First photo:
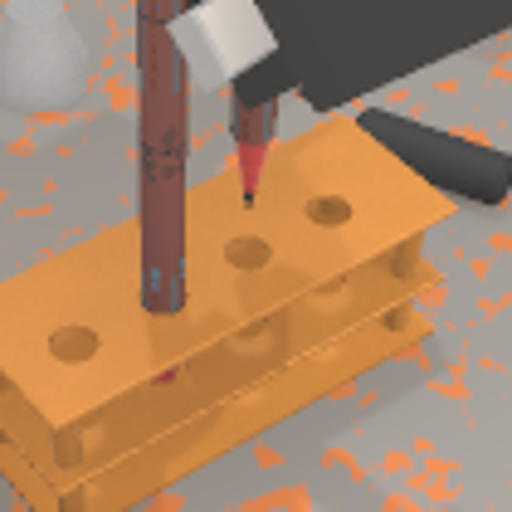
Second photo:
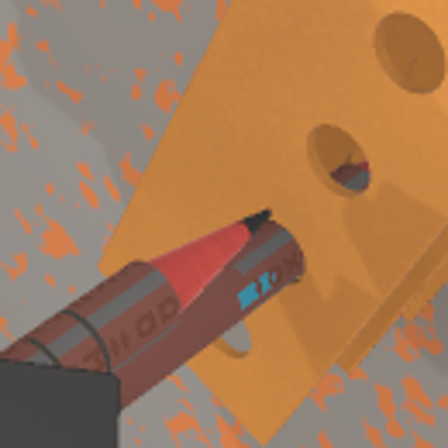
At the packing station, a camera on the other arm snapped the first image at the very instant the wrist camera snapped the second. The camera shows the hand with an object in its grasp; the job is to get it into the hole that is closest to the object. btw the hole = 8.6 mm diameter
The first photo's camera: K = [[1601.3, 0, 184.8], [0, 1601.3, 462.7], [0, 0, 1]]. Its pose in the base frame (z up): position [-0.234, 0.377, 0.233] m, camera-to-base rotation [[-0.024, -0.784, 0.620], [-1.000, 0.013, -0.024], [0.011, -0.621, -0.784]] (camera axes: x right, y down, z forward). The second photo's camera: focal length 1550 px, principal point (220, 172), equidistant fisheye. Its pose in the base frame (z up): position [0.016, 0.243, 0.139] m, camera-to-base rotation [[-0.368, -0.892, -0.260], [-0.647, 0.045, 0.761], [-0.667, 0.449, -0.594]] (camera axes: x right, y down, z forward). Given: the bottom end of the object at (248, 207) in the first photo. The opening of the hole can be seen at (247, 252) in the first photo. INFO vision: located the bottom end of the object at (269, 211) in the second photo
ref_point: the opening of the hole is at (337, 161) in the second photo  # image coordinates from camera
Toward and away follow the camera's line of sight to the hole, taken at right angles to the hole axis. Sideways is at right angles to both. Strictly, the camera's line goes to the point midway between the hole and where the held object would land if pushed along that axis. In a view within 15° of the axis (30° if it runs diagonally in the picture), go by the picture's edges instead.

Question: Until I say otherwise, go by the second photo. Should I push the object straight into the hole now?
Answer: Yes. It's lined up and straight, so slide it straight in.
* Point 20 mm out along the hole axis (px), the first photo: (252, 166)
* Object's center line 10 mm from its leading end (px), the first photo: (251, 162)
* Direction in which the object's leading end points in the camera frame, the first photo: [-0.01, 0.62, 0.78]
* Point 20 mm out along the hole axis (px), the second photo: (209, 252)
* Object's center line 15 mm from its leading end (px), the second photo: (166, 284)
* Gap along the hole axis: 10.9 mm
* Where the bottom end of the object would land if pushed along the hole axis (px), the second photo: (336, 163)
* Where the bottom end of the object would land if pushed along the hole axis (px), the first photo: (246, 253)
